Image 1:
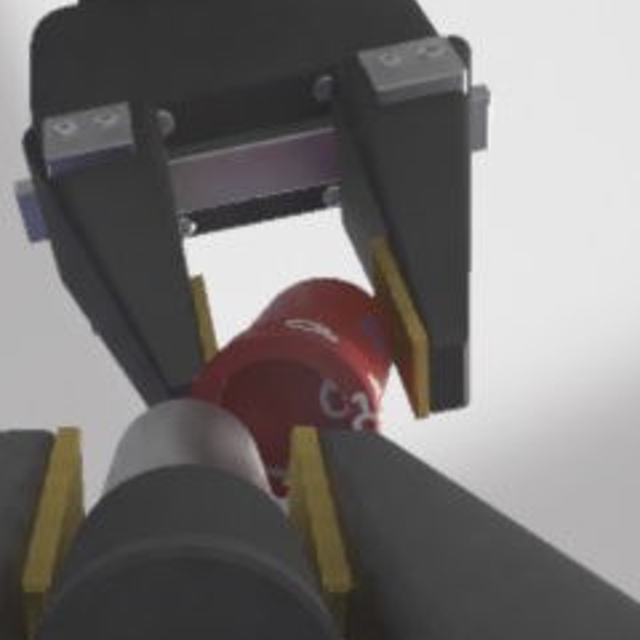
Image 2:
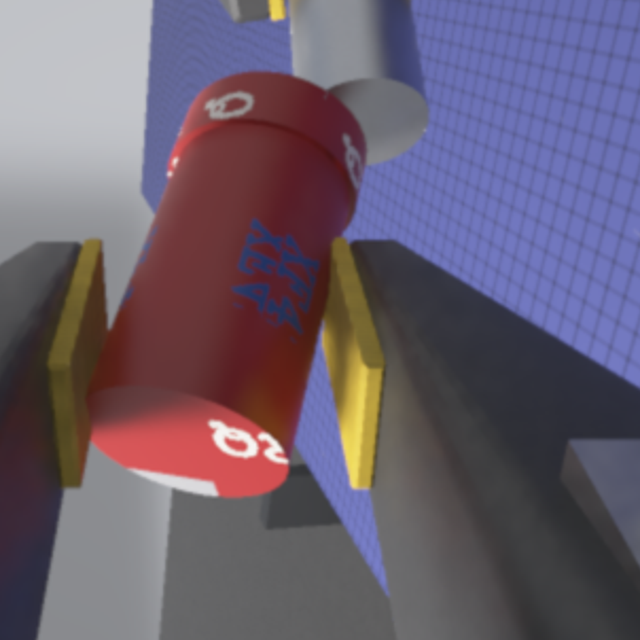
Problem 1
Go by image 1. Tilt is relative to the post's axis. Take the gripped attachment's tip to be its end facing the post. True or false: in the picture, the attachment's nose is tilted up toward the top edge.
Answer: False

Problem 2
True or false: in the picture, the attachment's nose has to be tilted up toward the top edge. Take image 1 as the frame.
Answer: True

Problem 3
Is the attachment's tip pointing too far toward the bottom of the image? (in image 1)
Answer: Yes

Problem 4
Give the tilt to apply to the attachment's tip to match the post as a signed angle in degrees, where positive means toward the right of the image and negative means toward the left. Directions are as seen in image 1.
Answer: +13°

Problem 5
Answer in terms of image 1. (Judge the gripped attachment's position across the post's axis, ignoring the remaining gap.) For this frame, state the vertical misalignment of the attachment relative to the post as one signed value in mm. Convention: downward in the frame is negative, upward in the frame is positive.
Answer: +4.9 mm

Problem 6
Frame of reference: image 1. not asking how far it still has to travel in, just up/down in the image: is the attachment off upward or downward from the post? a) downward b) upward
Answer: b

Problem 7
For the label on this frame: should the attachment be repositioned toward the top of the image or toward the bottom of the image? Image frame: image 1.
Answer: Bottom

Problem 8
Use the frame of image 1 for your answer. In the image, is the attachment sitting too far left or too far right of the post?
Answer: Right
